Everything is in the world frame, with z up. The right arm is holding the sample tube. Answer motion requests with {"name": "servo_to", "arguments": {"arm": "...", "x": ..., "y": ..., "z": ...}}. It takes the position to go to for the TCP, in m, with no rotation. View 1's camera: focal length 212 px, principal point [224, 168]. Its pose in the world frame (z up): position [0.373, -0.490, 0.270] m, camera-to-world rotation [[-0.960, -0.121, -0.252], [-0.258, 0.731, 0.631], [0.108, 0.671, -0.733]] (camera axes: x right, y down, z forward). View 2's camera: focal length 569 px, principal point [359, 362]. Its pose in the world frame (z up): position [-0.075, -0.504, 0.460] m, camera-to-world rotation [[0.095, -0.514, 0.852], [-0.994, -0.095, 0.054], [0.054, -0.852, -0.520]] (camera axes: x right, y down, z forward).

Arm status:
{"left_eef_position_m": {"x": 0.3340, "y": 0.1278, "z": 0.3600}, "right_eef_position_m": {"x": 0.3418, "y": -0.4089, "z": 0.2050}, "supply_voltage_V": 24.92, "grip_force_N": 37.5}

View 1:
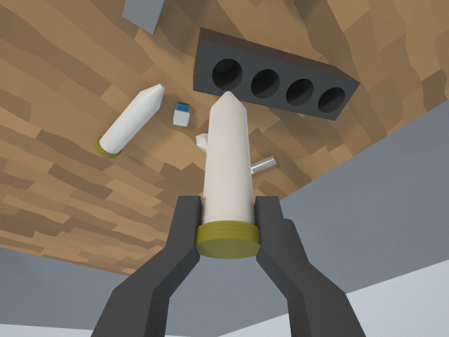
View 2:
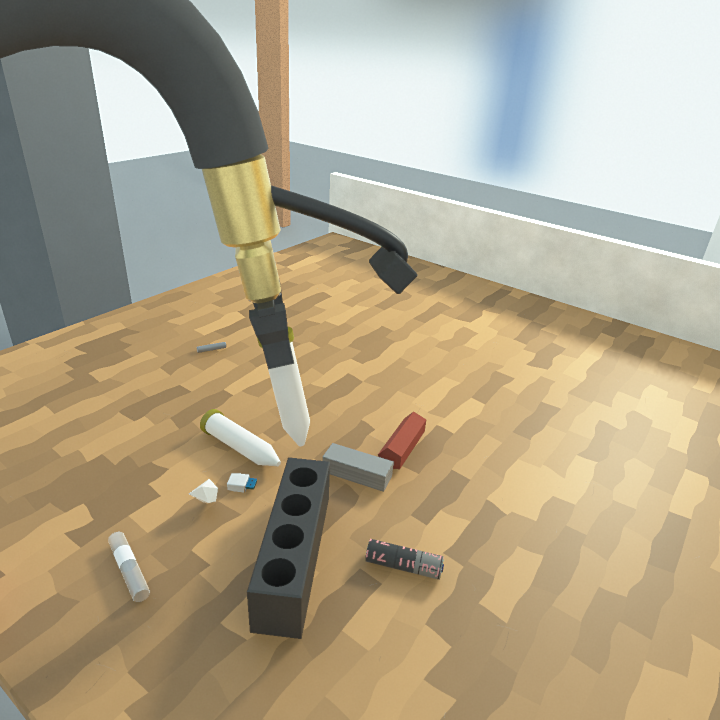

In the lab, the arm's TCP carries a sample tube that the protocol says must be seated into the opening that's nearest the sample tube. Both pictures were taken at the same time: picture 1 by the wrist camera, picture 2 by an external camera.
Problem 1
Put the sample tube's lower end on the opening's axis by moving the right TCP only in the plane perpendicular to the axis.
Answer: {"name": "servo_to", "arguments": {"arm": "right", "x": 0.3385, "y": -0.4115, "z": 0.2050}}

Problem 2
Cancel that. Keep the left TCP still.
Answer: {"name": "servo_to", "arguments": {"arm": "left", "x": 0.3340, "y": 0.1278, "z": 0.3600}}

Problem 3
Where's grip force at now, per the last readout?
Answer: 37.5 N
